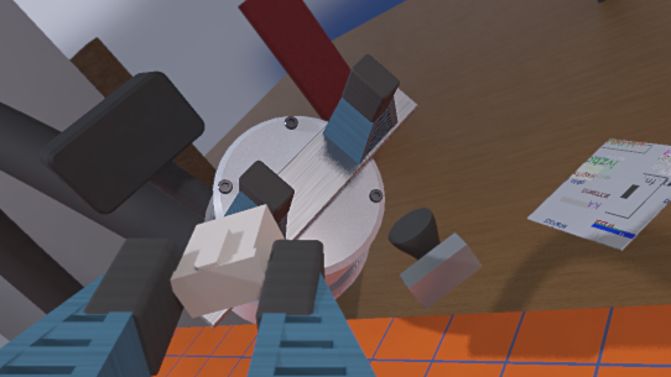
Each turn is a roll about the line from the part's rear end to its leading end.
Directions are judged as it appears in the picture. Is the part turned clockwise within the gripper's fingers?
no
